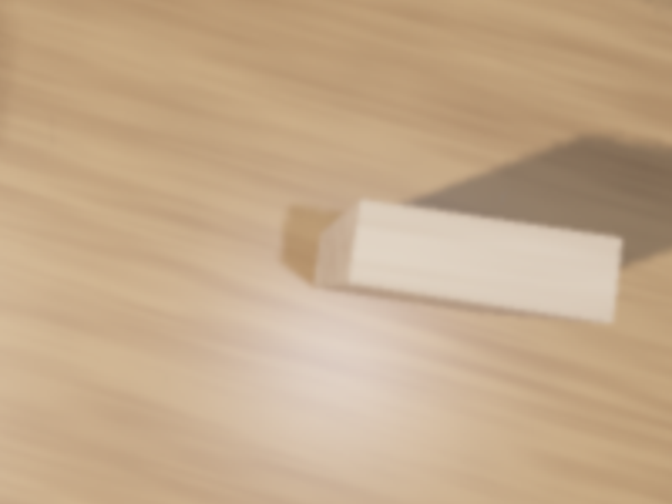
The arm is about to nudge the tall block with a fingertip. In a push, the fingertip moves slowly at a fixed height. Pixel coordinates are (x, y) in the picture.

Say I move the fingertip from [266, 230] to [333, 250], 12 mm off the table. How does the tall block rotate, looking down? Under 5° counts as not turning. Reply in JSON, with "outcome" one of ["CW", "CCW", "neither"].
{"outcome": "neither"}
